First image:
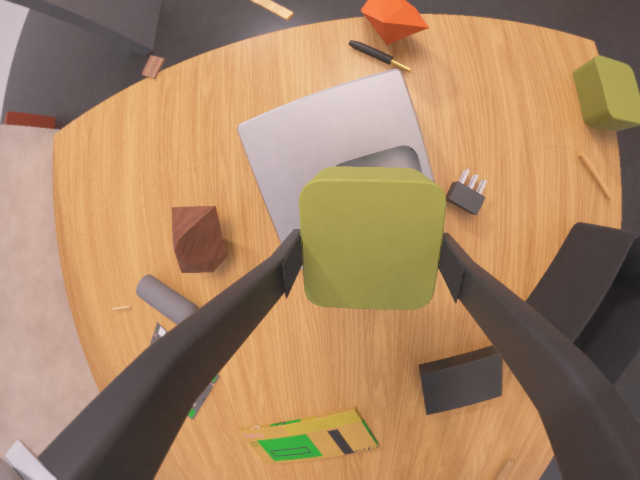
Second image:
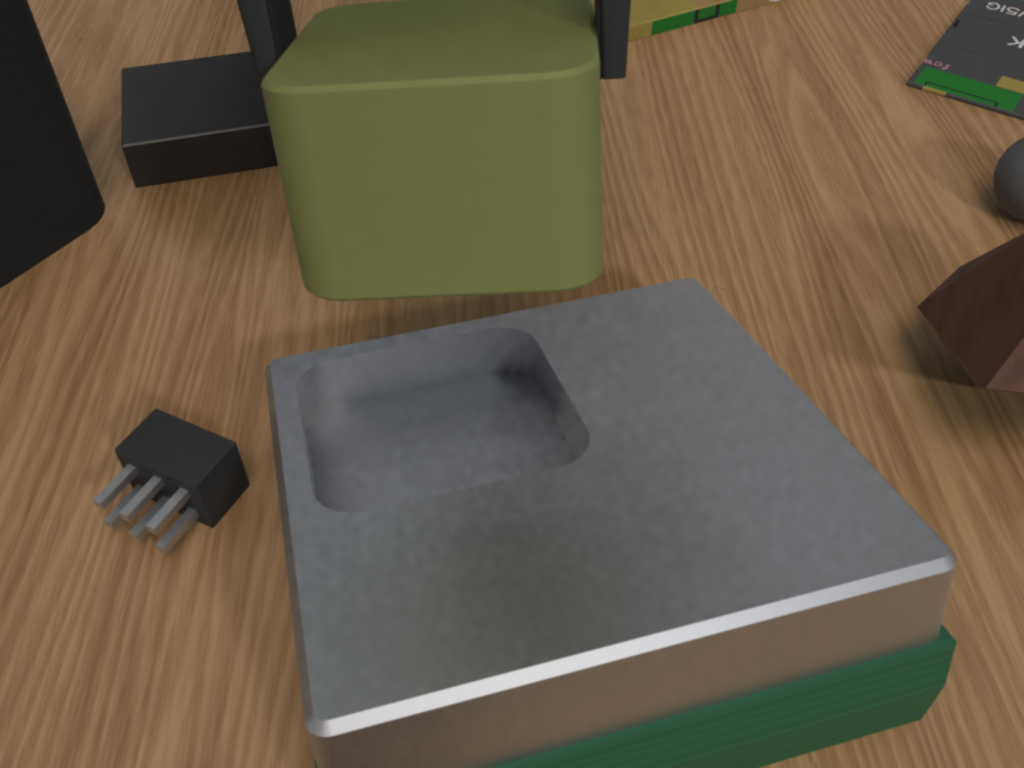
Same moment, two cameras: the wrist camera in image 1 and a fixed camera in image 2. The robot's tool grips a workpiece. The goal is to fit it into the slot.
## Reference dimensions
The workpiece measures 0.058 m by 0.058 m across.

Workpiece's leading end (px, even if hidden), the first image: [369, 220]
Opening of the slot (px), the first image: [383, 197]
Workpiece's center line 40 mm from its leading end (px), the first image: [371, 250]
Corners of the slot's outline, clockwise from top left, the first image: [326, 167], [414, 141], [435, 226], [353, 248]
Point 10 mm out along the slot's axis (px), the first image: [384, 200]
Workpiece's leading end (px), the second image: [461, 230]
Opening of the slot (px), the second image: [435, 408]
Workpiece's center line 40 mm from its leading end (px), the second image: [440, 35]
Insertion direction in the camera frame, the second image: [0.07, 0.83, 0.56]
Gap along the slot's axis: 43.1 mm
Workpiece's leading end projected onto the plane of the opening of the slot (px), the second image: [479, 398]
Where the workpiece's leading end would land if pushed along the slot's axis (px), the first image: [368, 201]
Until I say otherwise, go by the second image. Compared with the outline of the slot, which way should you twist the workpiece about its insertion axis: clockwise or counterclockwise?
Twist it counterclockwise.
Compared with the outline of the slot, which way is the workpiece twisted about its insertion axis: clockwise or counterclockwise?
It's twisted clockwise.
